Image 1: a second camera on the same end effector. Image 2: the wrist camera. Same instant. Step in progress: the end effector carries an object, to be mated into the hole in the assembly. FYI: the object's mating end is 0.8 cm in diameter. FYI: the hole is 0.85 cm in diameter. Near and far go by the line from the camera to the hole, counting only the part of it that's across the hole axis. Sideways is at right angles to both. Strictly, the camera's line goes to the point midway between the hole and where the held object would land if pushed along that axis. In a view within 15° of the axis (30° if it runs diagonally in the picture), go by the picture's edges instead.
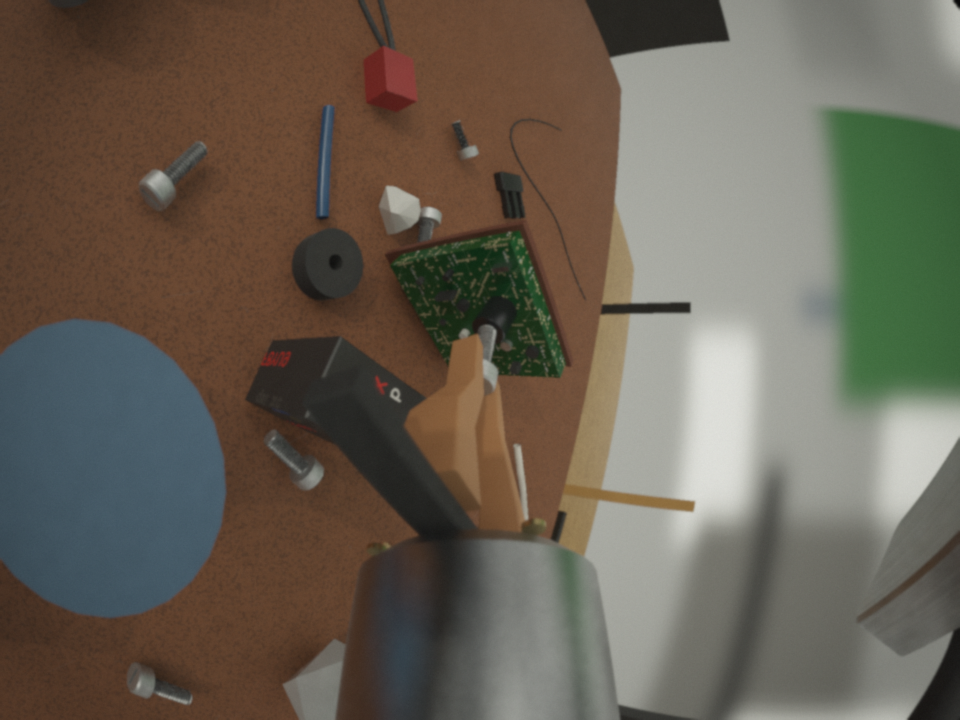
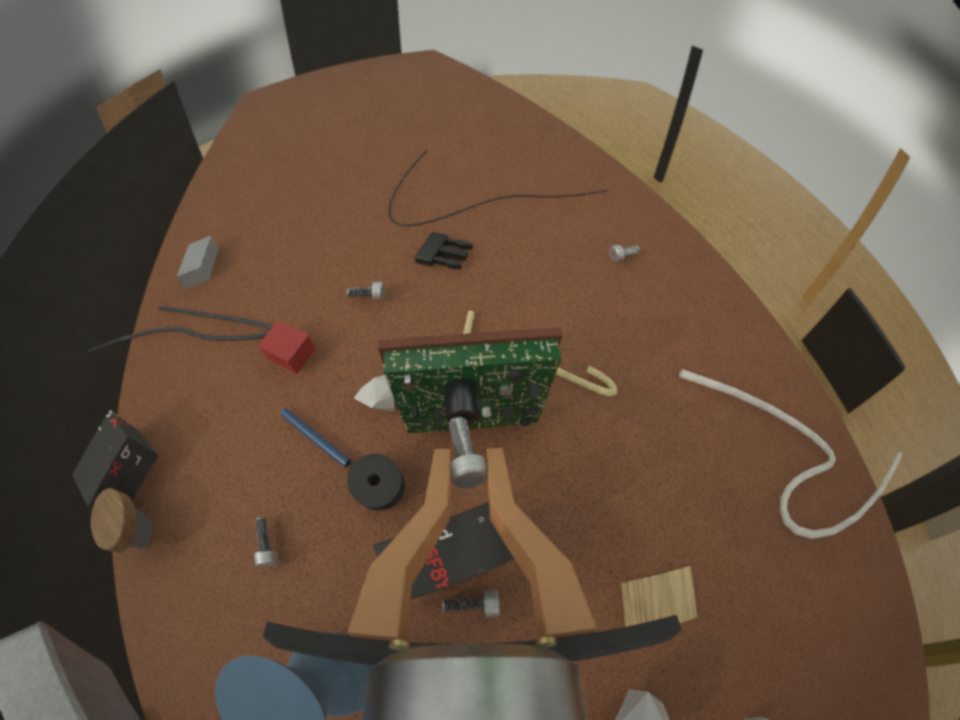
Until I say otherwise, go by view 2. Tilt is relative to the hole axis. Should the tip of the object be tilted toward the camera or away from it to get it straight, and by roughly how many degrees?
Toward the camera, 13°
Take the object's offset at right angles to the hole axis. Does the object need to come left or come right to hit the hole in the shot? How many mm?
Right, 3 mm
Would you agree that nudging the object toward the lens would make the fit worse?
Yes
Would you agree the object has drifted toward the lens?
Yes
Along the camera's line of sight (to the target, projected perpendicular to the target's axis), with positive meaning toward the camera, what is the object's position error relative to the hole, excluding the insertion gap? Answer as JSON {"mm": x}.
{"mm": 2}
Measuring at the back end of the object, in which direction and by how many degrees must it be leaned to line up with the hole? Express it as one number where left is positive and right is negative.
+7°
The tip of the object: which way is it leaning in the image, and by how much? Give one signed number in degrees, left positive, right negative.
7°
